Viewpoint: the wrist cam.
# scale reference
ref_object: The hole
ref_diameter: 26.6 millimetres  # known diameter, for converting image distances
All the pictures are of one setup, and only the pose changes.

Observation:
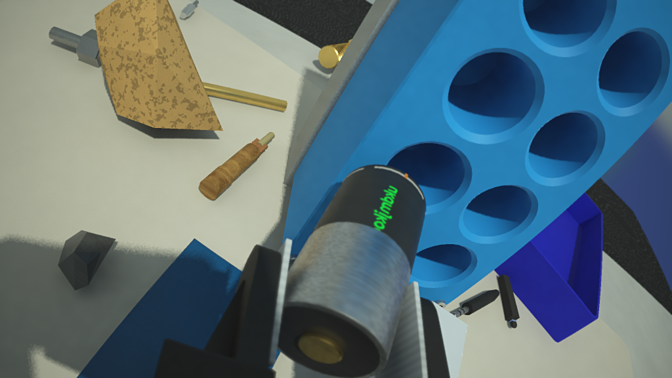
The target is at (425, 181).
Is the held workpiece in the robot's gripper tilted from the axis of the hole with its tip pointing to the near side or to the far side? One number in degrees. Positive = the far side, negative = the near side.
12
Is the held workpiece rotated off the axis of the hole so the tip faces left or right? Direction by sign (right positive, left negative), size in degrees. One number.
14
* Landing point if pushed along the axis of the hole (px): (380, 179)

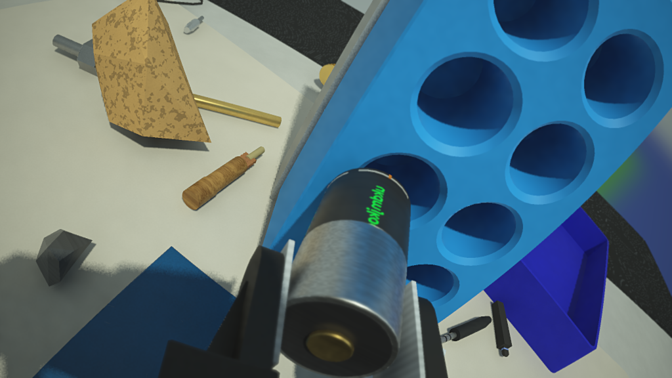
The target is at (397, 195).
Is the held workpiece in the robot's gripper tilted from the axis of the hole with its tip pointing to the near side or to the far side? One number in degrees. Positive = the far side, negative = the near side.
9
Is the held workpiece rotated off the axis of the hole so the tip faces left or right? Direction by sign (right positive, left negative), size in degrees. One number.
6
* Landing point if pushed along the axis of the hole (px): (367, 198)

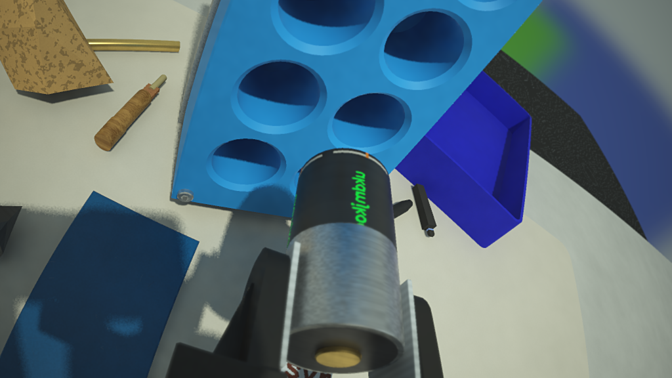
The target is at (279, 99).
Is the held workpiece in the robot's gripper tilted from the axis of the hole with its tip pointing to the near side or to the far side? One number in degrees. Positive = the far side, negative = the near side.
12
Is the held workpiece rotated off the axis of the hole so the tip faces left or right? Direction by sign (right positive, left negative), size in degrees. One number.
10
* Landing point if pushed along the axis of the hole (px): (329, 114)

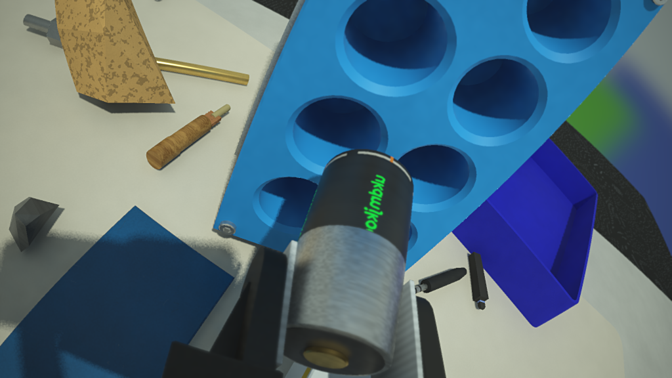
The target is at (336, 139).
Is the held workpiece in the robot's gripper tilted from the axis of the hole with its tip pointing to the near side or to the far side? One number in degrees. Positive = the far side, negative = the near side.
1
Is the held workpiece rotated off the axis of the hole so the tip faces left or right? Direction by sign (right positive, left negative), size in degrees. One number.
9
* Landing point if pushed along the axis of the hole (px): (367, 156)

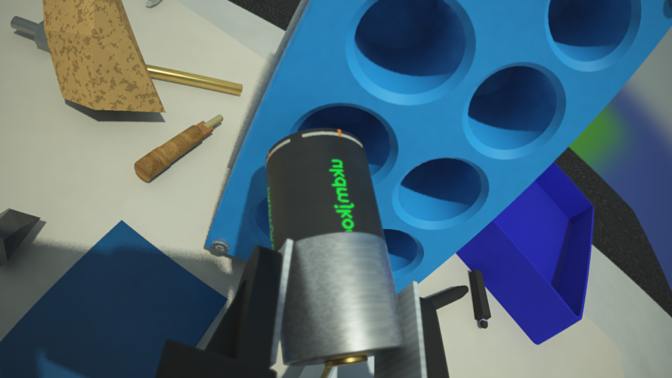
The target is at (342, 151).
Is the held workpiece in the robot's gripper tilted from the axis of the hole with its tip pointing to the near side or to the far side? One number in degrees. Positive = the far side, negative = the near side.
-17
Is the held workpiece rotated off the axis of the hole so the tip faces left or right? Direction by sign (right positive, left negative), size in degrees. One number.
-12
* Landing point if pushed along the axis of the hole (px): (316, 146)

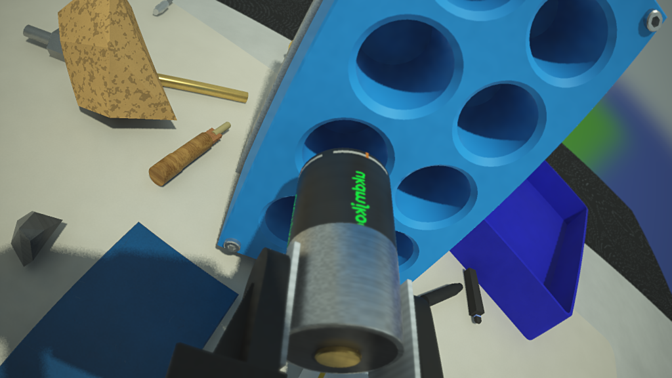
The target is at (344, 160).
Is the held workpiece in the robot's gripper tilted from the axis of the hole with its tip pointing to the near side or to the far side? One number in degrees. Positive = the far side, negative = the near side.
0
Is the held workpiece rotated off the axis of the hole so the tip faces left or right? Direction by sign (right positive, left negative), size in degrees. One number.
0
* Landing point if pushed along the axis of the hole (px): (344, 160)

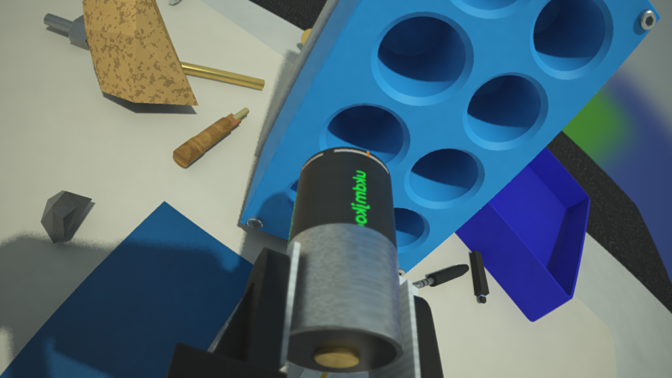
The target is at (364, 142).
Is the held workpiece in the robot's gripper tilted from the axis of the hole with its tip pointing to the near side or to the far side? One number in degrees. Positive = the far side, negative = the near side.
1
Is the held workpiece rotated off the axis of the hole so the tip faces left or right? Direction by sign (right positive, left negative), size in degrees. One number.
0
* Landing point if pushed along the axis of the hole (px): (347, 134)

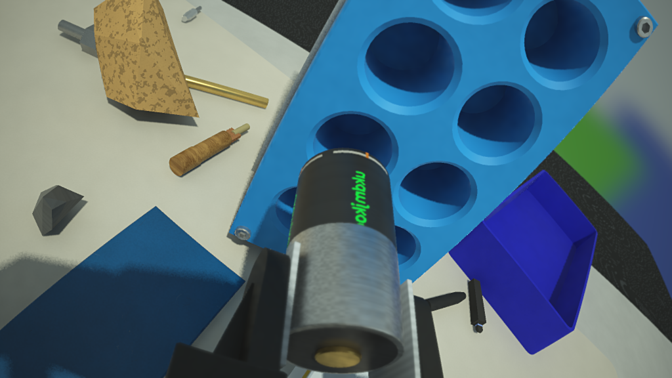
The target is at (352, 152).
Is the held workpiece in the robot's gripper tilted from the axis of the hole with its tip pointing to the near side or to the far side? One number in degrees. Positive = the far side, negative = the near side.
-3
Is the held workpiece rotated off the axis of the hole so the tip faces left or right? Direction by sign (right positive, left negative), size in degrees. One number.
-4
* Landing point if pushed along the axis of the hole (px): (349, 146)
